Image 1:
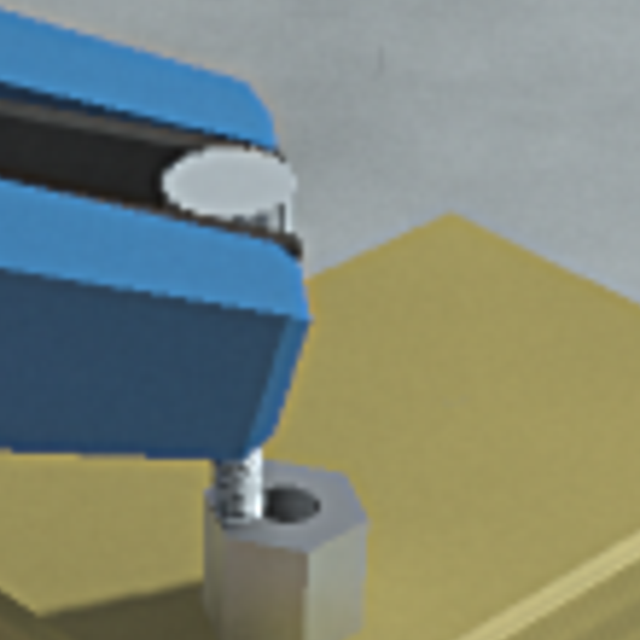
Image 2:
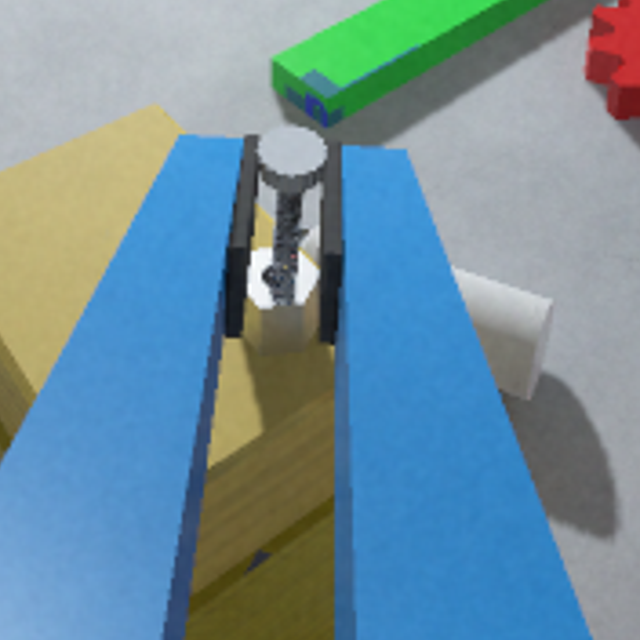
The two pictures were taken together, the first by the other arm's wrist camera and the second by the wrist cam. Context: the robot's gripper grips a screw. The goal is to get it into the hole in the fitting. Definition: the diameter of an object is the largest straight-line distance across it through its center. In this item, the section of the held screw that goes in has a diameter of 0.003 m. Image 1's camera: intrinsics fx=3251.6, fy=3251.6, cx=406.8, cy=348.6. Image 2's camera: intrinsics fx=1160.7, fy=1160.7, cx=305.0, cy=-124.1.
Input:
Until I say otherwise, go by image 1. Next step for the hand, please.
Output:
Swing the screw's top 3° to the right and 4° away from the viewer, pivoting on its leading end. Shift the screw 2.8 mm to the right and 1.0 mm away from the viewer. Then slide it straight in.
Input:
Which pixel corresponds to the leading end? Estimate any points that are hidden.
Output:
(237, 509)
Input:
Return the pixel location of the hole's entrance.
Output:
(286, 504)
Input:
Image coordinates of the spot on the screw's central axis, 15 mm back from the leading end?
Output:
(232, 292)
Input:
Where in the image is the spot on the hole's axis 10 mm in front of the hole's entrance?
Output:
(292, 356)
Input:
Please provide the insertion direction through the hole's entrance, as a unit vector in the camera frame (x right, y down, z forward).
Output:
[-0.06, 0.85, 0.52]
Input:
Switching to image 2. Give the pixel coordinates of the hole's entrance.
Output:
(278, 276)
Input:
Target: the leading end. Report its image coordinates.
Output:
(282, 294)
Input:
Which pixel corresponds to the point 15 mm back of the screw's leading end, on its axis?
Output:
(289, 199)
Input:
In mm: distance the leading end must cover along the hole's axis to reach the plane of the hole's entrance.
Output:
0.3 mm
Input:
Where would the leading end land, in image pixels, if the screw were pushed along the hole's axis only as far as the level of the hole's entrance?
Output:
(282, 296)
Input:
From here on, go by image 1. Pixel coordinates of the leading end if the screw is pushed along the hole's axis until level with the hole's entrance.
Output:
(237, 512)
